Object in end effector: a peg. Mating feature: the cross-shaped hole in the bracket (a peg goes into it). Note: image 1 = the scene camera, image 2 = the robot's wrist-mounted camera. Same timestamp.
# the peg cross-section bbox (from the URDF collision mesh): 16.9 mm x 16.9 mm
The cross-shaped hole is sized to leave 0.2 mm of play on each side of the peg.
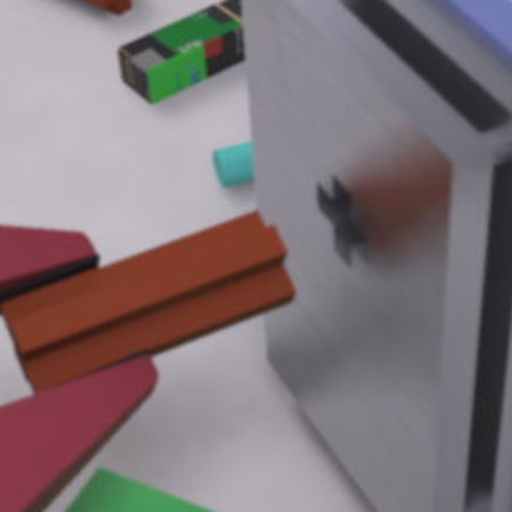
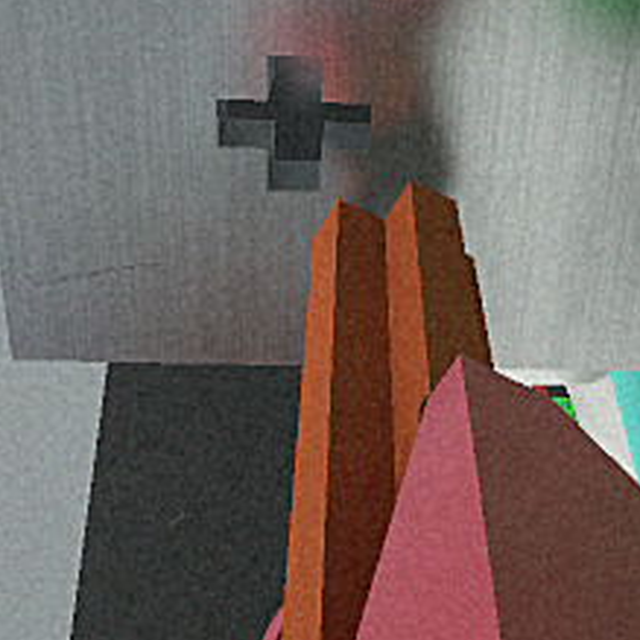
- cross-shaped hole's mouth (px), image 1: [342, 223]
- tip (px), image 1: [275, 256]
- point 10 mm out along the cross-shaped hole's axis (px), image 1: [290, 243]
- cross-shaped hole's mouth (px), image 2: [294, 125]
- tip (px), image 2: [394, 247]
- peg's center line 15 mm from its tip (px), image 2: [400, 356]
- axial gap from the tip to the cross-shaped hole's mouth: 8.2 mm
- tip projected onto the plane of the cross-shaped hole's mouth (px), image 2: [394, 204]
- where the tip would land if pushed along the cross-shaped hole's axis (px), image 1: [314, 240]
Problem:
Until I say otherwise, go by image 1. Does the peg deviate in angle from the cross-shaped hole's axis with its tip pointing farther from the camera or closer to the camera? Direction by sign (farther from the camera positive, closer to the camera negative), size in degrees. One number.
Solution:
-3
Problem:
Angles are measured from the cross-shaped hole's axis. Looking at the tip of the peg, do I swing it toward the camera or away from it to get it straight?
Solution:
Away
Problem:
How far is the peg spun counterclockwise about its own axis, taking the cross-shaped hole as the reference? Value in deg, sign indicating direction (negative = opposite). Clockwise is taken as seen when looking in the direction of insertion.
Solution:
-27
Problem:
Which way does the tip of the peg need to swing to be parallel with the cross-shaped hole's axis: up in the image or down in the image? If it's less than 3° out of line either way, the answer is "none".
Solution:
none
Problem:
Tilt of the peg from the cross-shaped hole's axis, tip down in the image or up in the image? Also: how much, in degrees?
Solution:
1° down
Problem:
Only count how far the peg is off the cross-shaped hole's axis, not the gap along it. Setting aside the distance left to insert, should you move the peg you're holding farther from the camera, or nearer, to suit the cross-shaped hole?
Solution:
Nearer
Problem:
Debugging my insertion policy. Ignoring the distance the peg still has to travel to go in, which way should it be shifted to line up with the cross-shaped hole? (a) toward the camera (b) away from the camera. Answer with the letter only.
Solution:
a
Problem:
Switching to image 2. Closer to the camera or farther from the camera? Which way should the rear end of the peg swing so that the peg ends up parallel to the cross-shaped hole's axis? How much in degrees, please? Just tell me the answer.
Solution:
3° closer
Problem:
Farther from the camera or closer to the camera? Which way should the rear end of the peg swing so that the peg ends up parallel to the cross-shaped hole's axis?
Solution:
closer
